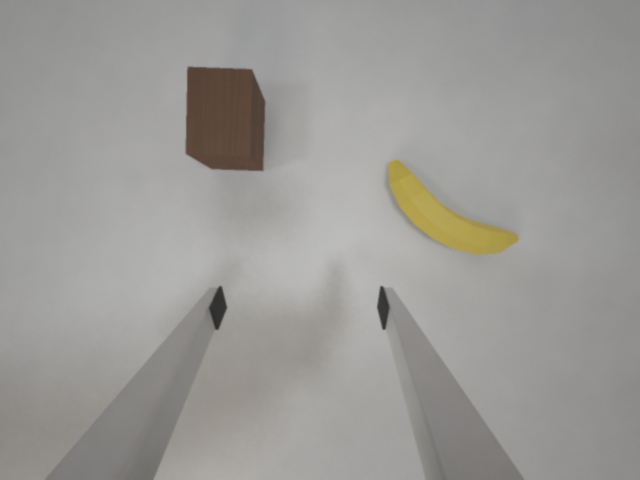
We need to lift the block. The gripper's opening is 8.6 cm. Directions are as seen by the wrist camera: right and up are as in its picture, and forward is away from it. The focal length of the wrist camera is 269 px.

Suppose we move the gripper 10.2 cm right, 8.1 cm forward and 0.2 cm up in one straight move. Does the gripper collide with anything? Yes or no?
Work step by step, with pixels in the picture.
Path of the gripper's tip: [301, 296] to [426, 275]
Height above the table: 9.9 cm to 1.8 cm
Nothing is in the way.
Answer: No
